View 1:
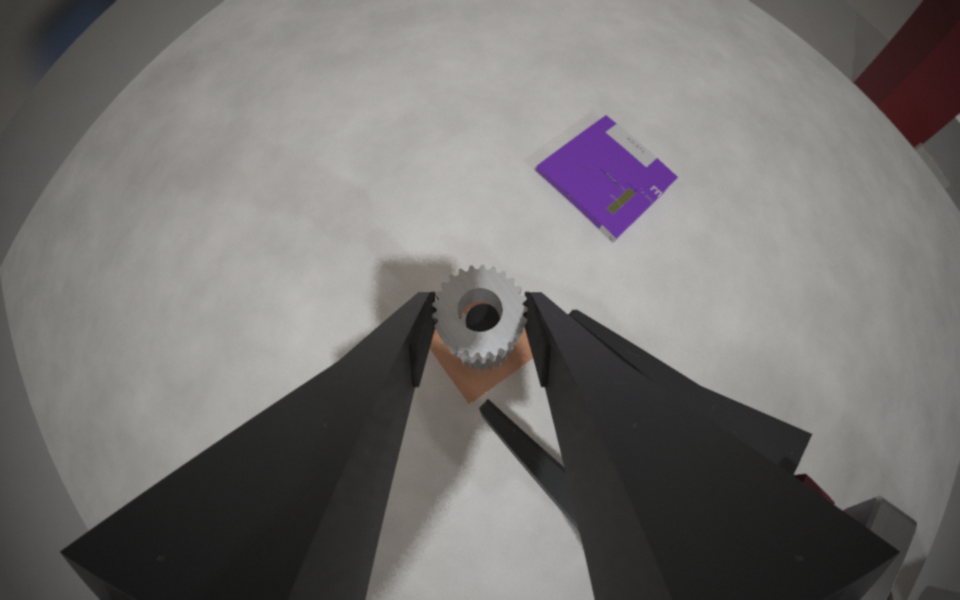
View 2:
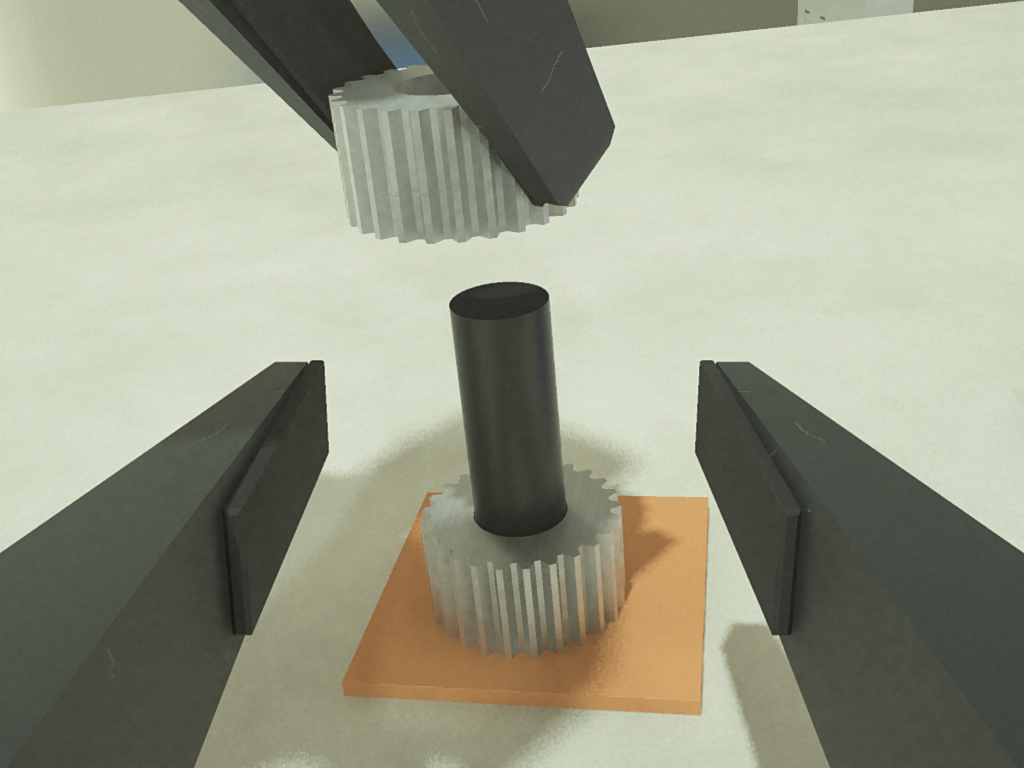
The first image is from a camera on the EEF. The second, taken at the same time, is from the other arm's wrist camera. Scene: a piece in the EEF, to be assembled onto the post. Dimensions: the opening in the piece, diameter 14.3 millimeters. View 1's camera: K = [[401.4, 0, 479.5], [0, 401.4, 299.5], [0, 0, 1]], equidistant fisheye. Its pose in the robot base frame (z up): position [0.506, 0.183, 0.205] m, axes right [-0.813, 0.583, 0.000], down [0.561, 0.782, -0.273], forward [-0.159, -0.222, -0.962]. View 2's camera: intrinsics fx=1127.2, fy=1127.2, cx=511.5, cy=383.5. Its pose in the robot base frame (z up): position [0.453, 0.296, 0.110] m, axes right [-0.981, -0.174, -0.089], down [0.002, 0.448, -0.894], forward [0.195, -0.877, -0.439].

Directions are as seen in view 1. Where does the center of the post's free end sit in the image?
x=483, y=320
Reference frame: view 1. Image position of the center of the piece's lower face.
x=479, y=320
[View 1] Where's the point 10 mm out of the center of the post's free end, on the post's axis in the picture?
x=483, y=314
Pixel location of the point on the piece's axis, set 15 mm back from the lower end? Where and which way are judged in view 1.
x=480, y=310
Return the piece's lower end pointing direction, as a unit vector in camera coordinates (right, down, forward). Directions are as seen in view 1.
[0.00, 0.27, 0.96]
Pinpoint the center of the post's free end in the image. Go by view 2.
x=499, y=300
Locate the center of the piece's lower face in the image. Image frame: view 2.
x=463, y=204
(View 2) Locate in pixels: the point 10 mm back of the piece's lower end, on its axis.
x=455, y=128
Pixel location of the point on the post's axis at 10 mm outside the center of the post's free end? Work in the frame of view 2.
x=492, y=230
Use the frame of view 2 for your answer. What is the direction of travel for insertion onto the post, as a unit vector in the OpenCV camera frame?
[0.09, 0.89, 0.44]
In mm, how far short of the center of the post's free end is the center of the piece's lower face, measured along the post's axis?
14.3 mm
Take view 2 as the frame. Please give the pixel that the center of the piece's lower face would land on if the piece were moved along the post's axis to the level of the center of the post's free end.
x=474, y=305
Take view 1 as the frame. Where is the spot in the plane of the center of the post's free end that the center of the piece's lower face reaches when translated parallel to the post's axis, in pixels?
x=479, y=329
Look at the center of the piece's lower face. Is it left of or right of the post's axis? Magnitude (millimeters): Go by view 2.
left, 3.4 mm
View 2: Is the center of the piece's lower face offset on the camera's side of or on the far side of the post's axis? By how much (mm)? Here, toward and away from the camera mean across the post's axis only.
camera's side, 1.2 mm
